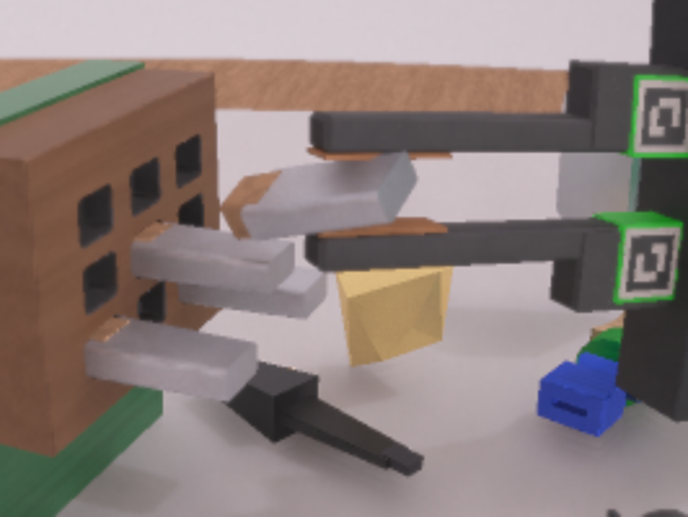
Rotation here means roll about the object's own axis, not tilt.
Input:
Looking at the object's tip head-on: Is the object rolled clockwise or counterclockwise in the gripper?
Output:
Clockwise
